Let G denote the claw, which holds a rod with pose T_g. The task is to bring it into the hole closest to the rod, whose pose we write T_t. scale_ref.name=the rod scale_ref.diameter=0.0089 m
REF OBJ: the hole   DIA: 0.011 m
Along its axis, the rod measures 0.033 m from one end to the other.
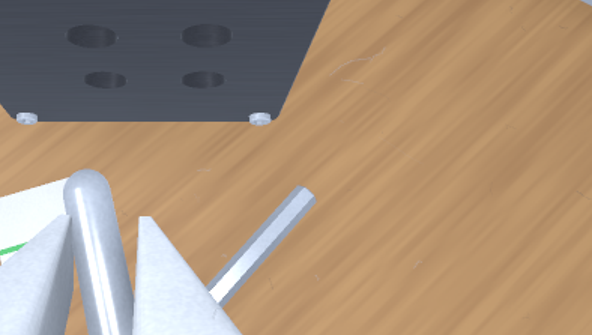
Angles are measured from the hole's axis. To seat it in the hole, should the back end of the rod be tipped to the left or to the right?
left
